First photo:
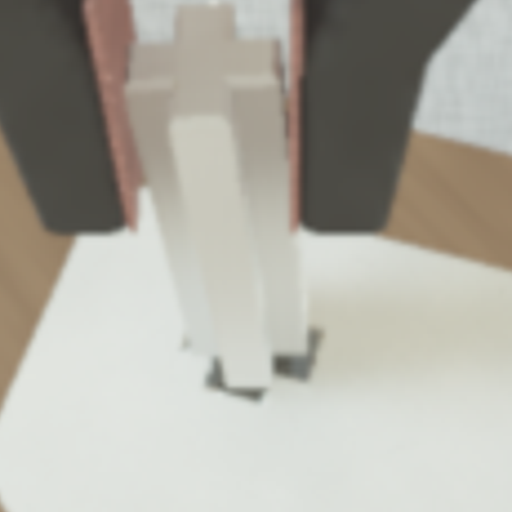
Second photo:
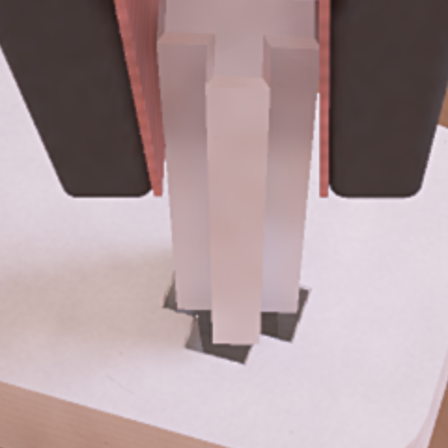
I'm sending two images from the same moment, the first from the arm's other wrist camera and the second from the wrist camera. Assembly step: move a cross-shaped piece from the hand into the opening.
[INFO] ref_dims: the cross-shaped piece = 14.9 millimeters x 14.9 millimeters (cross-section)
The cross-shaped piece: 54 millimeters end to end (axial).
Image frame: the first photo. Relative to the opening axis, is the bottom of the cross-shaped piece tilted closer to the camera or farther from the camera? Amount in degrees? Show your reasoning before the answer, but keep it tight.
Bottom at (251, 338)
50 mm back along its center line: (206, 85)
If it were straight, that would be at (236, 91)
The difference has a component of 8.2 px farther from the camera
At about 8.34 px/mm, that's 8.2 / 8.34 = 1.0 mm
Its back end leans asin(1.0 / 50) = 1° that way, so its bottom points closer to the camera
Final answer: Closer, 1°
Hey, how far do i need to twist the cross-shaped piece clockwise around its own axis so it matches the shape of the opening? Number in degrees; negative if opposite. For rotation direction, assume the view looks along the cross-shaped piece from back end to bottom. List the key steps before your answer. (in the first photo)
Across its bottom, its midline runs from (199, 339) to (302, 337)
Matched to the opening, that would run from (202, 326) to (300, 350)
So it's rolled about 17° counterclockwise
Final answer: 17
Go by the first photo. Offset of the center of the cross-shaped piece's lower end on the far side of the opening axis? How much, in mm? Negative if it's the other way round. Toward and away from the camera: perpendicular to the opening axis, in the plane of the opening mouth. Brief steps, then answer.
The first photo: bottom at (251, 338), opening at (253, 338)
The second photo: bottom at (237, 293), opening at (235, 297)
Let g be the gap along the axis, d the offset away from the first photo's camera, and s the offset to the right in the first photo
s ≈ -0.3 mm
In the first photo it looks 0.0 mm out along the axis: 0.47 g + 0.88 d = 0.0
In the second photo it looks 0.5 mm out along the axis: 0.48 g - 0.87 d + 0.06 s = 0.5
Solving: g = 0.5 mm, d = -0.3 mm
Final answer: -0.3
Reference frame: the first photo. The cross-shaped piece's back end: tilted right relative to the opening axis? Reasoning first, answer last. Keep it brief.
Bottom at (251, 338)
50 mm back along its center line: (206, 85)
If it were straight, that would be at (236, 91)
The difference has a component of 30.2 px left
At about 10.38 px/mm, that's 30.2 / 10.38 = 2.9 mm
Its back end leans asin(2.9 / 50) = 3° that way, so its bottom points right
Final answer: No
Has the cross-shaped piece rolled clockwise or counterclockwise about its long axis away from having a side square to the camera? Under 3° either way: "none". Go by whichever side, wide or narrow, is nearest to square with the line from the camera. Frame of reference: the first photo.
Clockwise
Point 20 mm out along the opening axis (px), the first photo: (248, 257)
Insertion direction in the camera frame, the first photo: [0.01, 0.42, 0.91]
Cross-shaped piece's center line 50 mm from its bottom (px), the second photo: (239, 42)
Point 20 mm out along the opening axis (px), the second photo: (226, 212)
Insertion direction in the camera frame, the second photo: [0.01, 0.42, 0.91]
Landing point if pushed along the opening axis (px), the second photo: (238, 295)
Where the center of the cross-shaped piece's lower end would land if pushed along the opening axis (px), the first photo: (251, 340)
